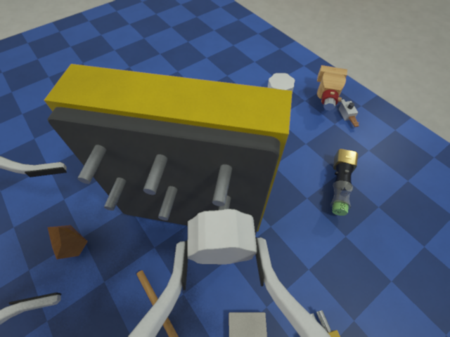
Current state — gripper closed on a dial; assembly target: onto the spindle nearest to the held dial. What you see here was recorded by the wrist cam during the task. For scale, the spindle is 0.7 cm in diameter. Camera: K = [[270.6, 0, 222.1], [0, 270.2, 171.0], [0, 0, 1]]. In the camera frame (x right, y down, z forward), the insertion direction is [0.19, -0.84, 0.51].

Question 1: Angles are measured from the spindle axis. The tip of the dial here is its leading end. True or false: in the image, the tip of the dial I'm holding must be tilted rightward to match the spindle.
True

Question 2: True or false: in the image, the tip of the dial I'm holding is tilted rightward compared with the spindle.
False

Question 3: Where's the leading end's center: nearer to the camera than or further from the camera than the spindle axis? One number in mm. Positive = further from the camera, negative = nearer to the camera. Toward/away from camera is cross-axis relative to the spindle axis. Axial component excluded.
+1.0
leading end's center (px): (220, 221)
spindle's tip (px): (218, 203)
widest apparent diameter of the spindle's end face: 13 px
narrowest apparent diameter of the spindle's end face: 5 px
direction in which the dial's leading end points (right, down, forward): [-0.05, -0.86, 0.52]
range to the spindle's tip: 14.8 cm
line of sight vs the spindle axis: 66°
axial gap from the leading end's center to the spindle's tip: 9.6 mm
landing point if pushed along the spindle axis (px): (224, 205)
